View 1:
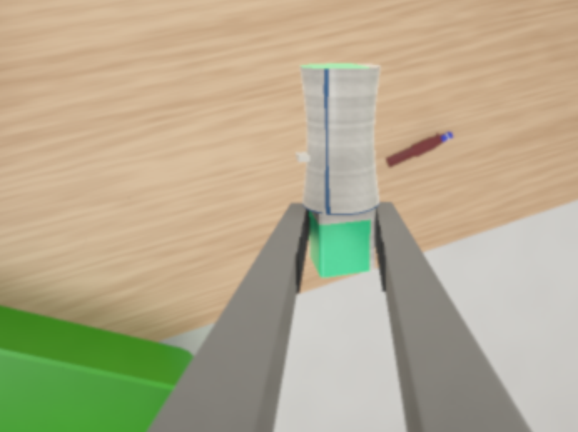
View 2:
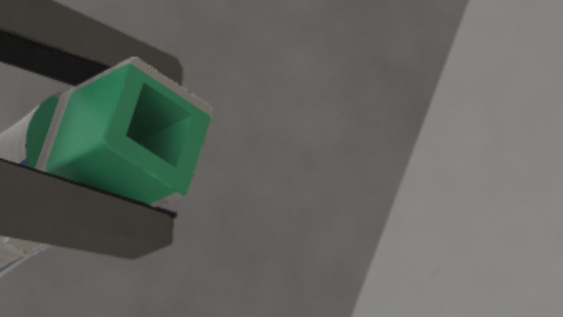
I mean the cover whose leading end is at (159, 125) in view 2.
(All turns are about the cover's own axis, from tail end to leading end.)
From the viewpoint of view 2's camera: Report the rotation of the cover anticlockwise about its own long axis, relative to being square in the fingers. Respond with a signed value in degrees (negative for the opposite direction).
-15
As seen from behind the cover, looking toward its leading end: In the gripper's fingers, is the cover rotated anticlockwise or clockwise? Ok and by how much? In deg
15° anticlockwise
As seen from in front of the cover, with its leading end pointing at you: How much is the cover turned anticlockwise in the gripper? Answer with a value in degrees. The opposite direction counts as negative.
-15
